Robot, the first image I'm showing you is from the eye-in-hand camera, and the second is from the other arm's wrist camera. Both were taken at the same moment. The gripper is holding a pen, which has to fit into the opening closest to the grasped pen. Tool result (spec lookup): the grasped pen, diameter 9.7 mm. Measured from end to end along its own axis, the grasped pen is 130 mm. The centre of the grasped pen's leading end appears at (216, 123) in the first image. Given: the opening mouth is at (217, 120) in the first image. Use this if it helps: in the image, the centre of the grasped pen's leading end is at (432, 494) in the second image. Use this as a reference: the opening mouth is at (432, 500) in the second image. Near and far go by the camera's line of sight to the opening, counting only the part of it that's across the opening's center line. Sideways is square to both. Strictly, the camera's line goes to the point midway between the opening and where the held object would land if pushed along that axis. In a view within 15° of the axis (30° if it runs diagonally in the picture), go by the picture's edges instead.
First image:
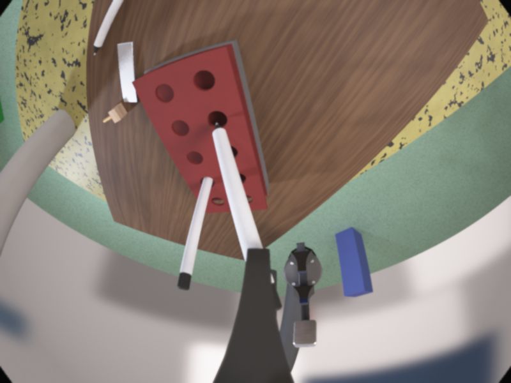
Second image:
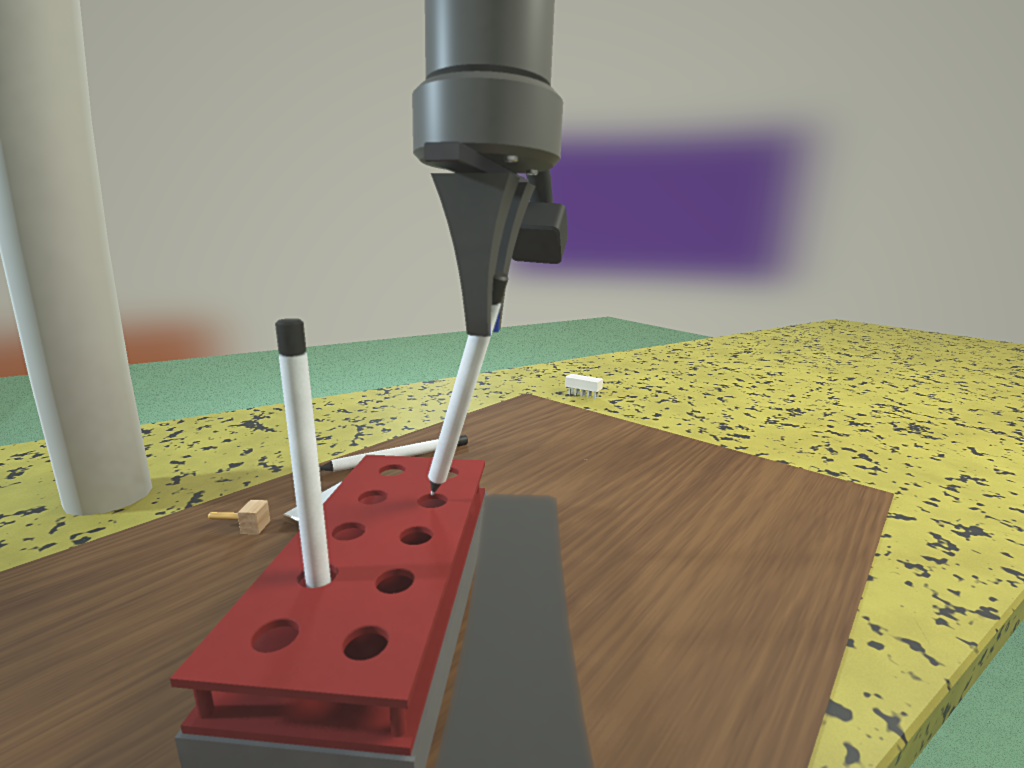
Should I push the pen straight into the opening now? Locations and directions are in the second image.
Not yet. Swing the pen's back end 13.8° to the left and 15.8° away from the viewer, pivoting on its leading end. Then push it straight in.
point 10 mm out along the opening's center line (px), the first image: (214, 126)
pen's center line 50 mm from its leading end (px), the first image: (229, 171)
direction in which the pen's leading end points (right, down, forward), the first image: [-0.29, -0.81, 0.51]
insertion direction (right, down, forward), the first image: [0.04, -0.76, 0.65]
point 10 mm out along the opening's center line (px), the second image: (432, 483)
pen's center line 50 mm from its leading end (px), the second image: (453, 422)
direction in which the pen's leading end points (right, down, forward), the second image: [-0.29, 0.83, 0.48]
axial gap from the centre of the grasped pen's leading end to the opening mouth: 0.0038 m
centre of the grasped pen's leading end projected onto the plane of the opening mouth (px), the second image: (432, 500)
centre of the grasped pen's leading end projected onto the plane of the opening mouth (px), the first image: (217, 120)
